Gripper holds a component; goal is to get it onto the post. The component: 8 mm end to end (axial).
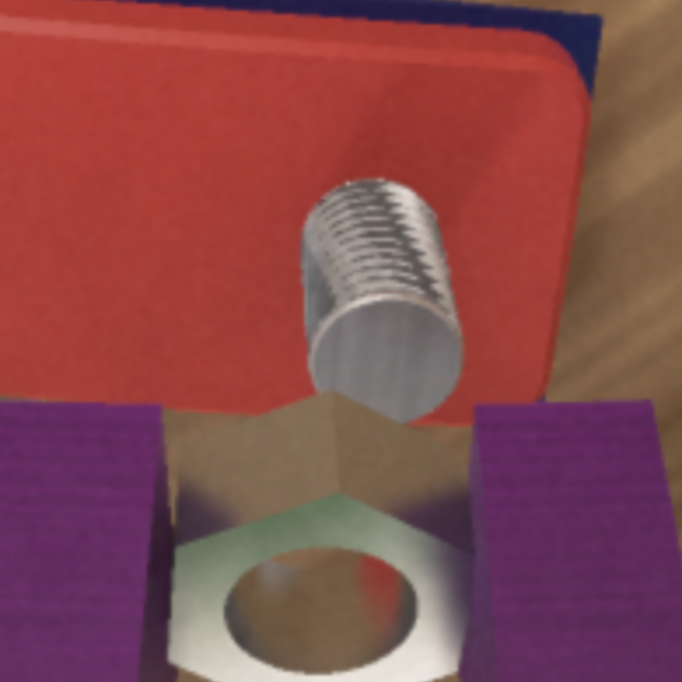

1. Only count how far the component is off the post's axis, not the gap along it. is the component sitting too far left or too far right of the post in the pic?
too far left
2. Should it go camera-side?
Yes.
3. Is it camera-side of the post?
No.
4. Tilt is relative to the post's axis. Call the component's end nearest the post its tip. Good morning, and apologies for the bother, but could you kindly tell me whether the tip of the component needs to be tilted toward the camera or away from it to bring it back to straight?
Away
